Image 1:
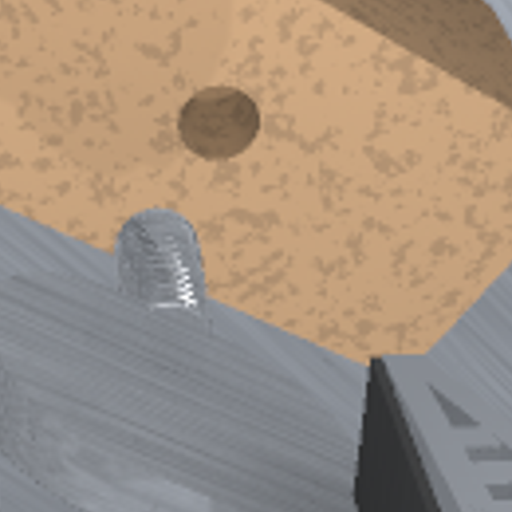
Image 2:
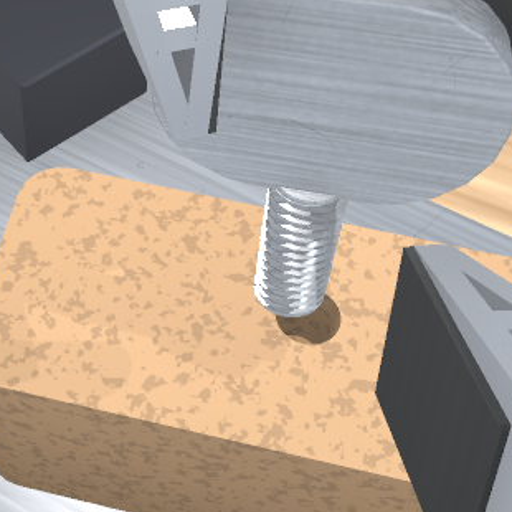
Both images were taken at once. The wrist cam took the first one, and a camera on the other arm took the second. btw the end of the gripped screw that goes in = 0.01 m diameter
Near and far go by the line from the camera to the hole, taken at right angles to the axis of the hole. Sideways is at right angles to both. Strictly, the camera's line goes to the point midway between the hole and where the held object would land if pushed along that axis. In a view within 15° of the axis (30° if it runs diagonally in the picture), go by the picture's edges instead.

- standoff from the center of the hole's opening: 19.0 mm
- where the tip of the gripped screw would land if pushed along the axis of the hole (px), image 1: [152, 159]
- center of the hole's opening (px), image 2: [308, 315]
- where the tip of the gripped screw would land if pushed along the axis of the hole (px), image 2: [268, 354]
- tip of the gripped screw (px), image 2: [288, 291]
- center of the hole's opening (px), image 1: [218, 123]
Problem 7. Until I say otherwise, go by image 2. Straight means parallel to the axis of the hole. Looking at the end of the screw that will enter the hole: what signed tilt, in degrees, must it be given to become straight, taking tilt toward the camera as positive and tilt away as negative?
-7.3°
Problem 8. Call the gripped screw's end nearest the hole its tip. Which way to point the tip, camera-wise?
Away from the camera.
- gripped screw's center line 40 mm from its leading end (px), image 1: [176, 450]
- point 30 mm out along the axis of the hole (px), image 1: [238, 264]
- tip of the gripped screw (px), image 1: [156, 245]
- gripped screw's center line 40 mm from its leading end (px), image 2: [334, 56]
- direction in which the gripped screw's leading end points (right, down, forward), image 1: [-0.04, -0.58, 0.81]
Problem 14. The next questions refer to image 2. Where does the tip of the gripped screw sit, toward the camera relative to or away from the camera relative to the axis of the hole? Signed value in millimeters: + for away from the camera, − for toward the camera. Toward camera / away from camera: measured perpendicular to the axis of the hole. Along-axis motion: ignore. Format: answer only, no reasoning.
-8.9
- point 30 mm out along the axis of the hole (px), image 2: [348, 204]
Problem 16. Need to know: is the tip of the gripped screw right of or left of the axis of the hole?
left
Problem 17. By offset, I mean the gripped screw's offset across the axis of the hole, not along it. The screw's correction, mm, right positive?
3.8 mm
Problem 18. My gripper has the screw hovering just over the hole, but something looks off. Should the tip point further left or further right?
Further left.
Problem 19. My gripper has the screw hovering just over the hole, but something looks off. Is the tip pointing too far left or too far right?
Too far right.
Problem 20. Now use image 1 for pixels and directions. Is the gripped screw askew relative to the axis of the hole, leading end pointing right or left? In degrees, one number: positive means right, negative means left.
-1.7
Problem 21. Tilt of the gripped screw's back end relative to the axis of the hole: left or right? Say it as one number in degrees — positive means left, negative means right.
-1.7
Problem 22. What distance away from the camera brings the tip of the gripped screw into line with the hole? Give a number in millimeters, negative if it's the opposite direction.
-4.1
